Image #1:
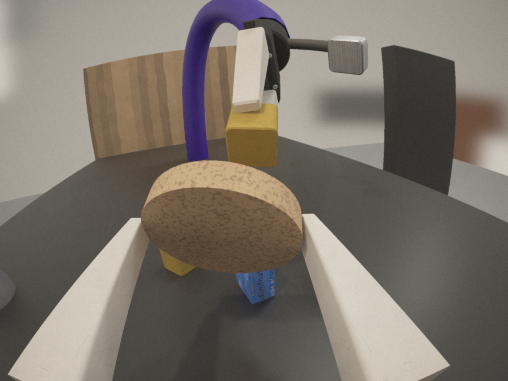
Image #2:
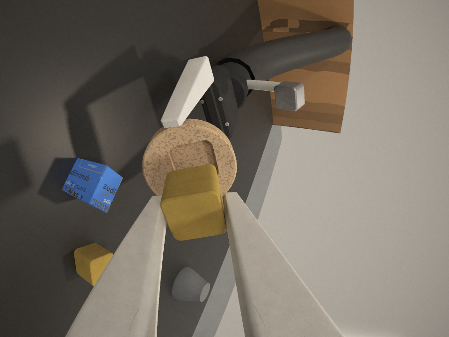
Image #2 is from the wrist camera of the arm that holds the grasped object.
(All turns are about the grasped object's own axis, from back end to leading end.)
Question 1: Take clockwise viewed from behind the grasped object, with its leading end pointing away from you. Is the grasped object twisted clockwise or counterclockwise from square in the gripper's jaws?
counterclockwise
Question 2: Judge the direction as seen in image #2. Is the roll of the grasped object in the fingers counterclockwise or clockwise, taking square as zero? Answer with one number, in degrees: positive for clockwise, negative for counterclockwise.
-10
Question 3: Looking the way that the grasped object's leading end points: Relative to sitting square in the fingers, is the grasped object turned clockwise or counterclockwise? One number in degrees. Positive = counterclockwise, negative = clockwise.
10
